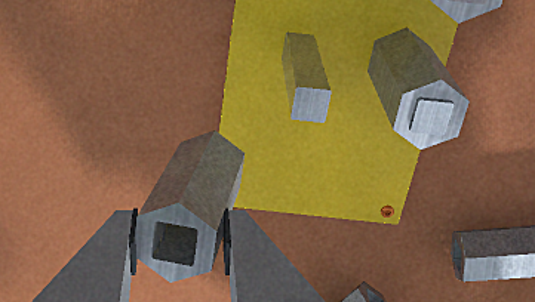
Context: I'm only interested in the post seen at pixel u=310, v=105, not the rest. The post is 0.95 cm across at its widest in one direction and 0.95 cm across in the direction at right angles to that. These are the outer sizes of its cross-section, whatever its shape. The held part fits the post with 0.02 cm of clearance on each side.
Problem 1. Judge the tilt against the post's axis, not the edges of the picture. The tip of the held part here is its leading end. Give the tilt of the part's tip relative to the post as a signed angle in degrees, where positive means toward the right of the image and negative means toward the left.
+8°

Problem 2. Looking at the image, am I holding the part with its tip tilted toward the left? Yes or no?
No

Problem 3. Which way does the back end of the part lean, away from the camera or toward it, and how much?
Toward the camera, 5 degrees.

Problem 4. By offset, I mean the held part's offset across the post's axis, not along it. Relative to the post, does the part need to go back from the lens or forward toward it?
Forward toward the lens, 13.2 mm.

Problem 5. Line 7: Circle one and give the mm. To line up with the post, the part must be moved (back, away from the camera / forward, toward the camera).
Forward, toward the camera, 13.2 mm

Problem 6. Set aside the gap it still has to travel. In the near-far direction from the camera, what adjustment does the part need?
Move it nearer the camera.

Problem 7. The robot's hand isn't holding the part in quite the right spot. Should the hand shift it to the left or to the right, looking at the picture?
It should shift it to the right.

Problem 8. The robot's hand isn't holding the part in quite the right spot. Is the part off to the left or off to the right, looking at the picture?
It's off to the left.
